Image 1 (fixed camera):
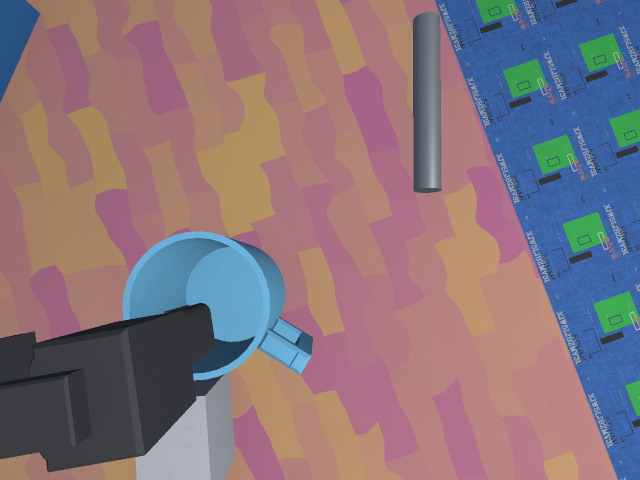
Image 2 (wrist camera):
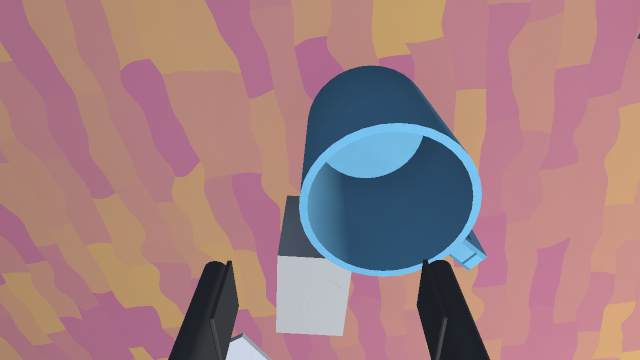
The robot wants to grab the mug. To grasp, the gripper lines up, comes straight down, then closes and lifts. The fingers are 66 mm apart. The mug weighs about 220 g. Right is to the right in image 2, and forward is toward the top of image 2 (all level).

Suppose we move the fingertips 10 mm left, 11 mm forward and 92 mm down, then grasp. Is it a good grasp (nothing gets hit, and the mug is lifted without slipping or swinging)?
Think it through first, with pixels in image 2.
Open fingertips: (248, 148) and (368, 147)
Their height above the table: 36 mm
Way in: clear.
The fingers overlap it by 58 mm from their tips.
Width at the pads: 5 mm
Once gripped, the pads press on it about 5° from head-on.
Weight: about 220 g
Center of mass: (383, 161), 41 mm horizontally from the middle of where it's gripped
The pads can hold that.
Answer: Yes.

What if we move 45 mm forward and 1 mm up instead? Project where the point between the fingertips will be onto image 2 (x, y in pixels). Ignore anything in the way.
(328, 174)

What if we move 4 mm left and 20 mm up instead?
(314, 327)
